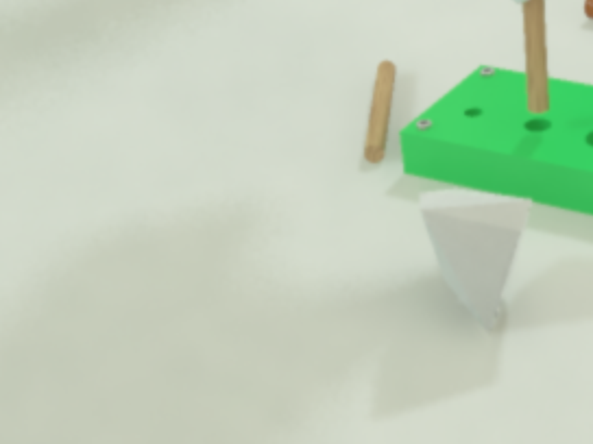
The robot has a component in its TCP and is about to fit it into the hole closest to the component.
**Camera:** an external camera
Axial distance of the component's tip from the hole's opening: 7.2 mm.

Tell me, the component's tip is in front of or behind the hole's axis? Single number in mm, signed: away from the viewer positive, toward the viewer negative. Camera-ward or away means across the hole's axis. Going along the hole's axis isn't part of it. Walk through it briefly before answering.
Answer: Lower end at (538, 108), hole at (537, 125)
Gap along the axis ≈ 7.2 mm
Pushed straight in, it lands at (539, 129)
Its miss has a component of 4.3 px toward the viewer
Scale that way ≈ 1.56 px/mm
Offset = 4.3 / 1.56 = 2.8 mm
Answer: -2.8
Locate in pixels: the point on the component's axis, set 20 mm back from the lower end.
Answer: (535, 47)
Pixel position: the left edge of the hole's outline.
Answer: (523, 125)
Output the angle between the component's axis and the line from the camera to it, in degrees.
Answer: 63
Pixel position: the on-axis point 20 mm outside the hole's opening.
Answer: (534, 65)
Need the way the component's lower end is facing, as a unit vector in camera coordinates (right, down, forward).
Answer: [0.03, 0.90, 0.45]
